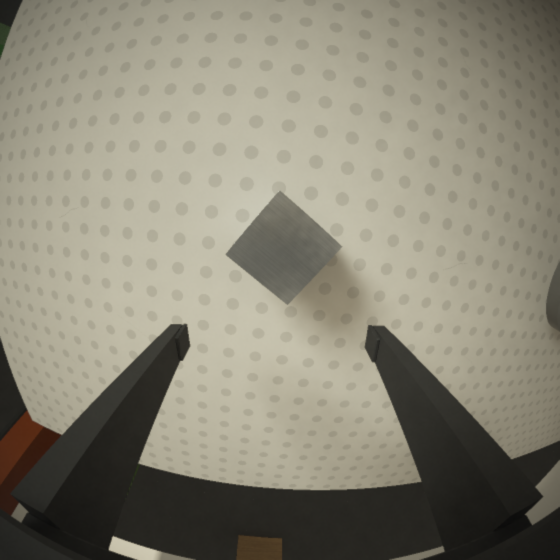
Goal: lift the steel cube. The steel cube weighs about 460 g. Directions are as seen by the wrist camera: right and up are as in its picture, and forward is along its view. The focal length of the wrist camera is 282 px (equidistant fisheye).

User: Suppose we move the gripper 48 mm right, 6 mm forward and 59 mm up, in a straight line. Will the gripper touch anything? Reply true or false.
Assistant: true

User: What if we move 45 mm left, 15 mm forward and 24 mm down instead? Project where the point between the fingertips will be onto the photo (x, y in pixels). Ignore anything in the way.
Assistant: (198, 371)

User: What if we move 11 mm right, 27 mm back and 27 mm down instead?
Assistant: (303, 413)

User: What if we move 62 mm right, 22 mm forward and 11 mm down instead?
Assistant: (383, 345)

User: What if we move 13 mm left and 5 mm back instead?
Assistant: (249, 340)

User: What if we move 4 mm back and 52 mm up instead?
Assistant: (277, 228)

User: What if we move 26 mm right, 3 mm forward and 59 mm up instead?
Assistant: (330, 217)

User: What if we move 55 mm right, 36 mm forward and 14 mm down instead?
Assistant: (365, 345)

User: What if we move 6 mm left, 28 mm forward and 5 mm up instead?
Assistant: (267, 318)
